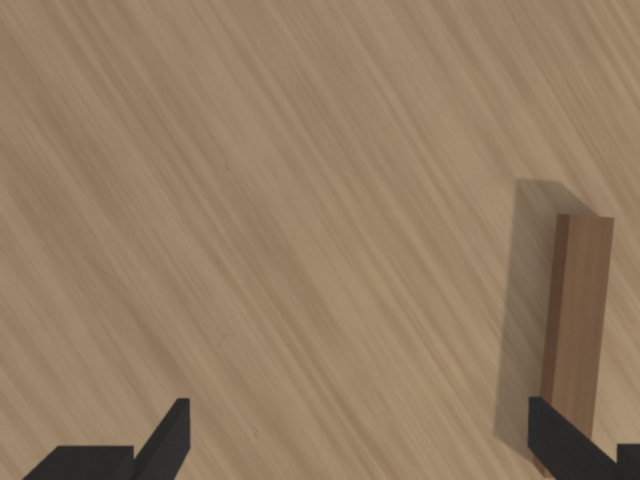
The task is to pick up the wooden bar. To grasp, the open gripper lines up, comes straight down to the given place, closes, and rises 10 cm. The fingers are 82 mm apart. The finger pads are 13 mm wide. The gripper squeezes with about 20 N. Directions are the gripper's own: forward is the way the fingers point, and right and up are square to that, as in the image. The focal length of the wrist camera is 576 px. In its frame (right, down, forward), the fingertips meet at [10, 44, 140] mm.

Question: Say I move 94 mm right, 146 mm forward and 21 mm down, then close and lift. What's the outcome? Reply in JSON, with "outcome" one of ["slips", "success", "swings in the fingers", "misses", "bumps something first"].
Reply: {"outcome": "success"}

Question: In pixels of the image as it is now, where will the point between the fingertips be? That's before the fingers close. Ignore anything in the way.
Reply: [525, 351]

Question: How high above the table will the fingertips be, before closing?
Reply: 6 mm

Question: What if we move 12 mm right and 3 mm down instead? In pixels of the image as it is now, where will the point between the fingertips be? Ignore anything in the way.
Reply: [408, 433]

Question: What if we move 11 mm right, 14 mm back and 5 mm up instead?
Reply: [412, 425]
